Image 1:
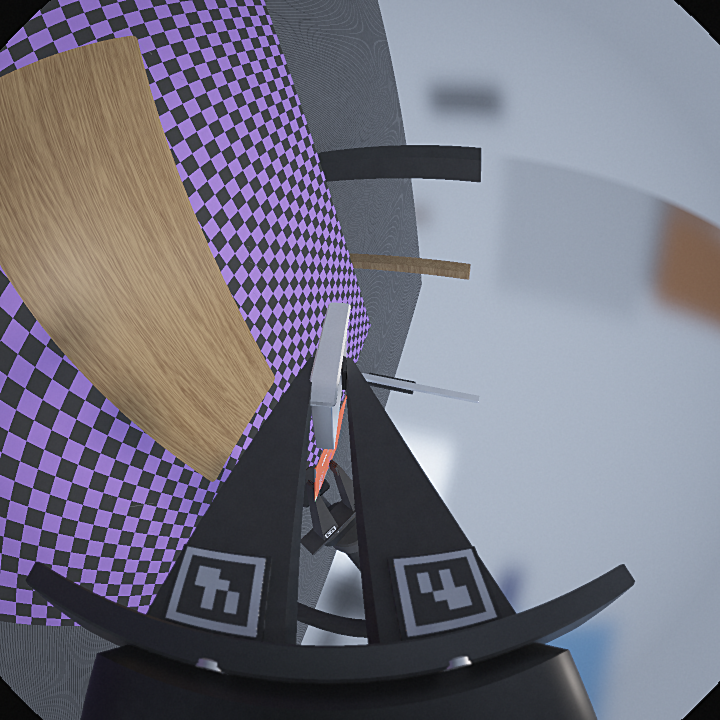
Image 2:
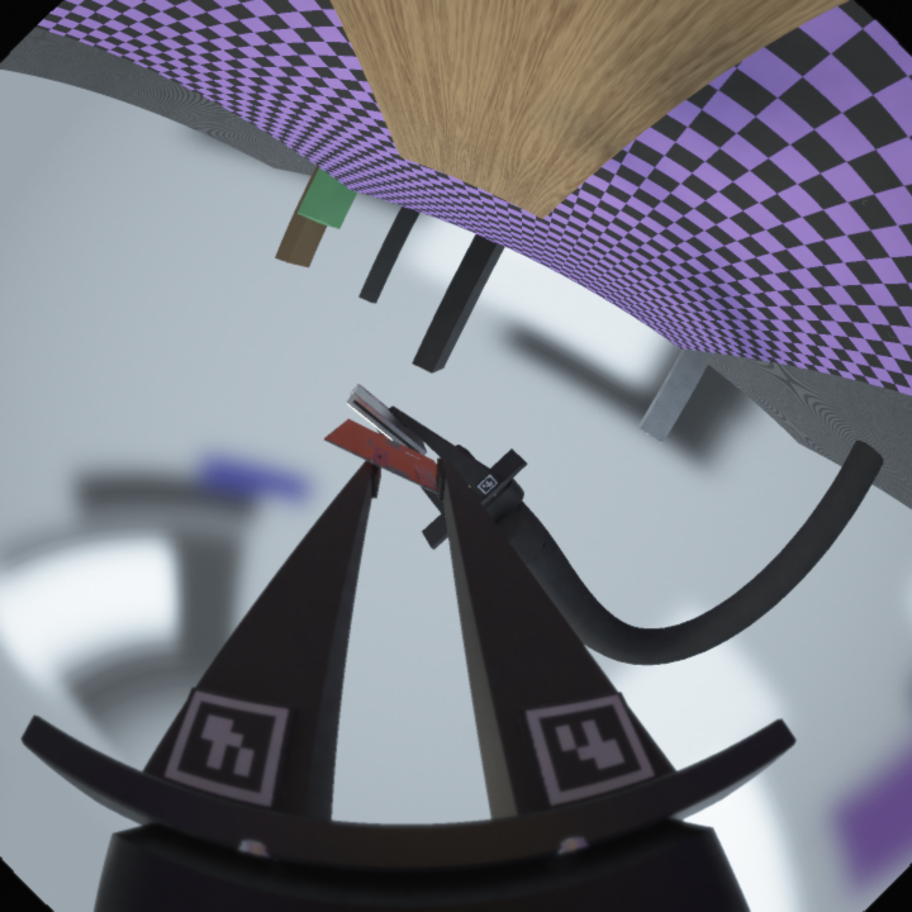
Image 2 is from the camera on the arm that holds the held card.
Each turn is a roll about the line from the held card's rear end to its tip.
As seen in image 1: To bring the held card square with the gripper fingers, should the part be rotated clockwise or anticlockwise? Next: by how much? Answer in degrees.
24° clockwise
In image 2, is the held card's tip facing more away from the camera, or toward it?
away
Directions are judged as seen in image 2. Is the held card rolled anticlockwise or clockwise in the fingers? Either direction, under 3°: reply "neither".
clockwise
